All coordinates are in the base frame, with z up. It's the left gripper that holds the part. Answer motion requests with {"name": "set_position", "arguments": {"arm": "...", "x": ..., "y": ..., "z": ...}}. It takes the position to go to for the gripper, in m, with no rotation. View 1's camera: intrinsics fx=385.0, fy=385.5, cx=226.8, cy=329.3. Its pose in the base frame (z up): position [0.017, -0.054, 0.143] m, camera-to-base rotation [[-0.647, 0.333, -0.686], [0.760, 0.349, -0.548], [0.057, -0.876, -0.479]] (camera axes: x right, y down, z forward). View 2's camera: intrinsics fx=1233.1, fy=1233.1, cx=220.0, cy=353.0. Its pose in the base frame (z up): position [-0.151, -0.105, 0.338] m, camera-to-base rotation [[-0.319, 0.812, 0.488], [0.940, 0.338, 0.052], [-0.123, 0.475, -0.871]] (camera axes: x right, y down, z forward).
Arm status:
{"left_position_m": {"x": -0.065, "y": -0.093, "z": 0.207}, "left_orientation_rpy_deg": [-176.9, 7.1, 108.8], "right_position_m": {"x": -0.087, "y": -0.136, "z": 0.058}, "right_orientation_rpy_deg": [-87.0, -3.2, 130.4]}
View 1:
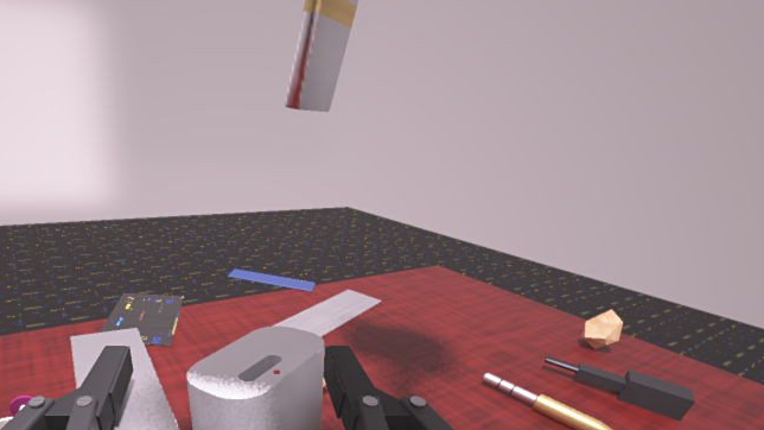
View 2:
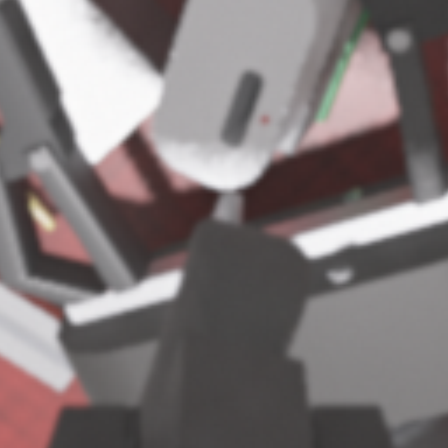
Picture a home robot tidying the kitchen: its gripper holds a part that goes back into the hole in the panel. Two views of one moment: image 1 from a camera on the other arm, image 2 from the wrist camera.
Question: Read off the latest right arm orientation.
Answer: [-87.0, -3.2, 130.4]
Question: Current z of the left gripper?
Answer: 0.207
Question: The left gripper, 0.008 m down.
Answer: {"name": "set_position", "arguments": {"arm": "left", "x": -0.065, "y": -0.093, "z": 0.199}}
